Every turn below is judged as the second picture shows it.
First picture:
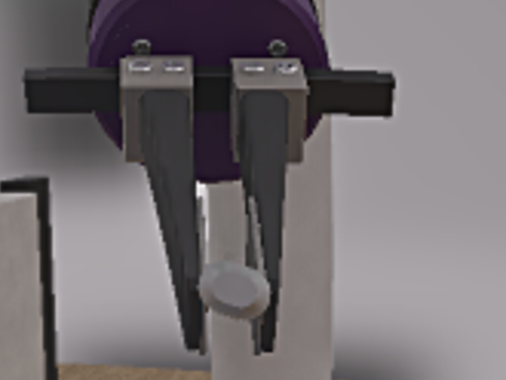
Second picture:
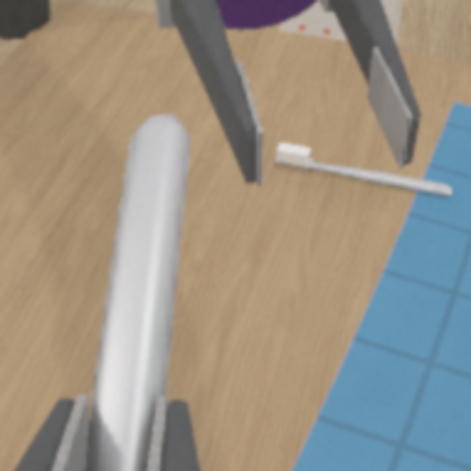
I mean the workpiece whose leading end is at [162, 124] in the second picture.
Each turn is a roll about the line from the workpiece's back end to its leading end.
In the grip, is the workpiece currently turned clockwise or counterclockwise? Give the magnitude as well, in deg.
counterclockwise, 17.3°
